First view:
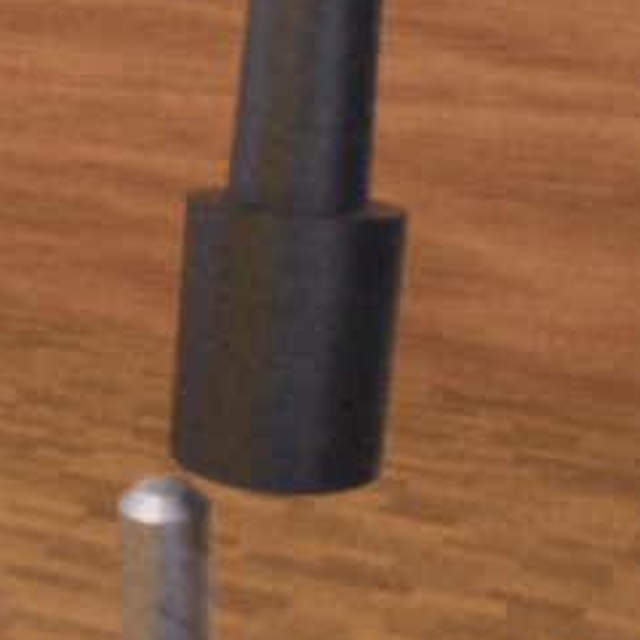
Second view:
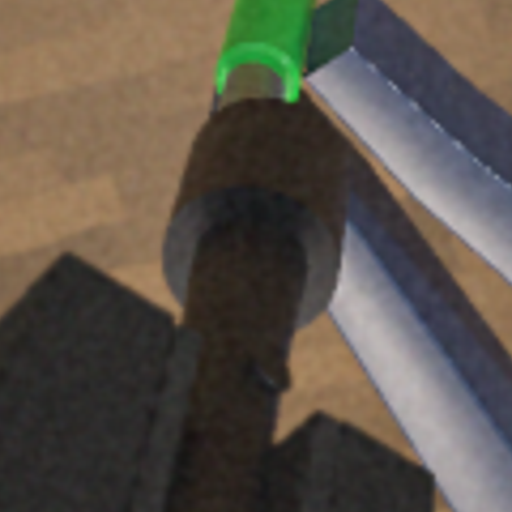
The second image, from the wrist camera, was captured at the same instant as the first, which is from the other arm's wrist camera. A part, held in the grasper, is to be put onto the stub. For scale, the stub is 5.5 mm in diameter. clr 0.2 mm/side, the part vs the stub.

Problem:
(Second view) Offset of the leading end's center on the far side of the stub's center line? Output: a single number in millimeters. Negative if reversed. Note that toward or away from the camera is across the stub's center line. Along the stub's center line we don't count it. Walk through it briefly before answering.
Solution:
The second view: leading end at (270, 170), stub at (223, 218)
The first view: leading end at (274, 460), stub at (164, 485)
Let g be the gap along the axis, d the offset away from the second view's camera, and s the offset to the right in the second view
s ≈ 2.7 mm
In the second view it looks -4.6 mm out along the axis: 0.57 g + 0.82 d - 0.01 s = -4.6
In the first view it looks 1.4 mm out along the axis: 0.92 g - 0.24 d - 0.31 s = 1.4
Solving: g = 0.8 mm, d = -6.2 mm
Final answer: -6.2
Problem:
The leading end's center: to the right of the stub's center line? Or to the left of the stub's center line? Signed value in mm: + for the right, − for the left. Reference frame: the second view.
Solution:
+2.7
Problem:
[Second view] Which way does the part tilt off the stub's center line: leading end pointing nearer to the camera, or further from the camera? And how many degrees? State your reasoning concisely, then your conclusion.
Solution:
If it were straight, the part would be seen about 33° from end-on
It's seen about 27° from end-on
Its rear end leans 33 - 27 = 6° nearer to the camera, so its leading end points further from the camera
Final answer: Further, 6°
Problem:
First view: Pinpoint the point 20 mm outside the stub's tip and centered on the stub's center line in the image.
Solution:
(159, 142)
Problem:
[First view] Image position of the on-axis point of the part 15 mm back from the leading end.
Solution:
(296, 209)
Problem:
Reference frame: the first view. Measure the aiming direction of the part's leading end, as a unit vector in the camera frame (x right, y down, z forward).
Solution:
[-0.07, 0.98, 0.19]
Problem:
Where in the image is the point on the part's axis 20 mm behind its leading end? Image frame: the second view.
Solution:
(244, 297)
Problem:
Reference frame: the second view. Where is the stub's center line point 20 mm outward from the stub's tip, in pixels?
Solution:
(186, 371)
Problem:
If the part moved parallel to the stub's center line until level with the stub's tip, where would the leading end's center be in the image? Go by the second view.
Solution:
(272, 164)
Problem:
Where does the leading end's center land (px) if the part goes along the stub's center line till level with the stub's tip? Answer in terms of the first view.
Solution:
(273, 472)
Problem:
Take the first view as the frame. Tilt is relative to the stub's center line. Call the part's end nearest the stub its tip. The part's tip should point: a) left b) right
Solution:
b
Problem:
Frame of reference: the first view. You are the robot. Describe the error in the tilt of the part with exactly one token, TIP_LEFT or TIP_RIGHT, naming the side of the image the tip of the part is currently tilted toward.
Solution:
TIP_LEFT
